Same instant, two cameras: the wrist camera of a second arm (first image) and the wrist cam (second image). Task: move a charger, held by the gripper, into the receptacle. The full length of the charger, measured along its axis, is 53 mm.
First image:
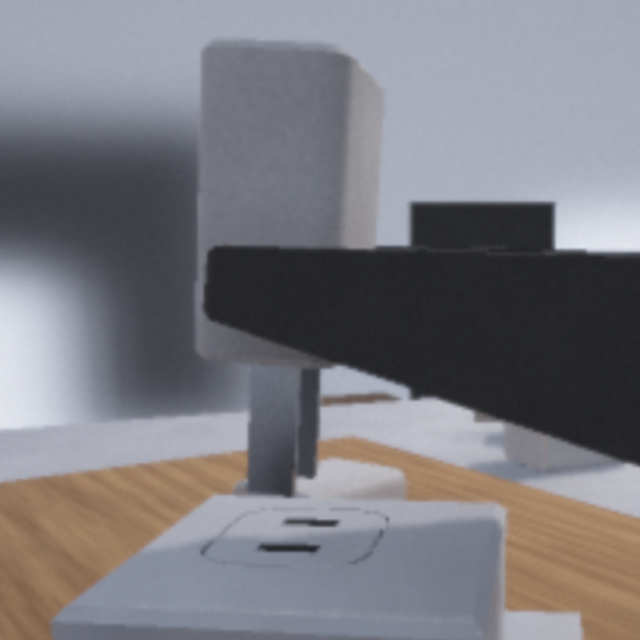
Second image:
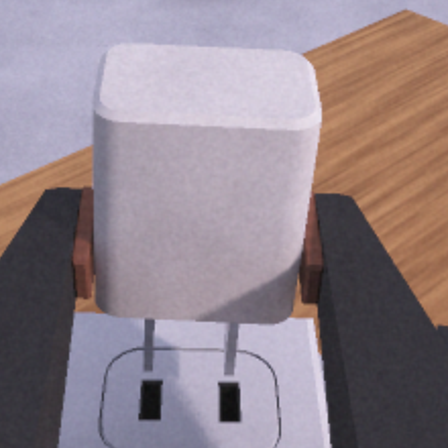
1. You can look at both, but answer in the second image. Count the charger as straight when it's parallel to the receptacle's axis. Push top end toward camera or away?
away

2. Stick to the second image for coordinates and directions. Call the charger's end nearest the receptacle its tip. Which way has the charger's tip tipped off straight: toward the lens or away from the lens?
Away from the lens, by 4°.

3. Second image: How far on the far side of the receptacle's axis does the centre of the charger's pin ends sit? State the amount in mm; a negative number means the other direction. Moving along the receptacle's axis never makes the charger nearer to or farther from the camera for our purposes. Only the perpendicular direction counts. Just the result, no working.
+2

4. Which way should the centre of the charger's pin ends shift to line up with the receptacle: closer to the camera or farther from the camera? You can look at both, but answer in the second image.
Closer

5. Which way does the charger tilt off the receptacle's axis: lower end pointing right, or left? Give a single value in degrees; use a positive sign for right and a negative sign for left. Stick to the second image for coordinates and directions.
-2

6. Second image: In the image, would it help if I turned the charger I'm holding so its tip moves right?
Yes

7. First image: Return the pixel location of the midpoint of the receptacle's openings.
x=300, y=534

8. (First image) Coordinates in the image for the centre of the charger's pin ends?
x=283, y=485

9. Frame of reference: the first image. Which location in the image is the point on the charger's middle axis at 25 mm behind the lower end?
x=291, y=299

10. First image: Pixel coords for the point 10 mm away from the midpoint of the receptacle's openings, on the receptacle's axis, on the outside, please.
x=297, y=464

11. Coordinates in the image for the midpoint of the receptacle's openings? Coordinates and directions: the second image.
x=190, y=400

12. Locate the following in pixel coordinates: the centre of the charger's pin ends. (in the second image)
x=188, y=359

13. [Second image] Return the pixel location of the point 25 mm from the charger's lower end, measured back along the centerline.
x=196, y=242

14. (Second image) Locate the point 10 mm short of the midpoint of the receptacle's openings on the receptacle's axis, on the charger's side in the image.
x=191, y=354

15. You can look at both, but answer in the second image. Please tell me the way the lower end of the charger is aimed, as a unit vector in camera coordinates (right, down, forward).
[-0.04, 0.85, 0.53]

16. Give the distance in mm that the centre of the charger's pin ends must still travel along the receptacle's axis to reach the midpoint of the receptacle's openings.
7 mm

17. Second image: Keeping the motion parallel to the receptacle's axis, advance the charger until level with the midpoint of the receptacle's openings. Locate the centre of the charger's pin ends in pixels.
x=188, y=390

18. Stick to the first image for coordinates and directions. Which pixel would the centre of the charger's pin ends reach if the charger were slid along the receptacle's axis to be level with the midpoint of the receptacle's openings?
x=285, y=534

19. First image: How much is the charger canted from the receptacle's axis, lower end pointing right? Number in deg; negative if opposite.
-5

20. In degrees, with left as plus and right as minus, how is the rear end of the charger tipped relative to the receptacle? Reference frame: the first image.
-5°
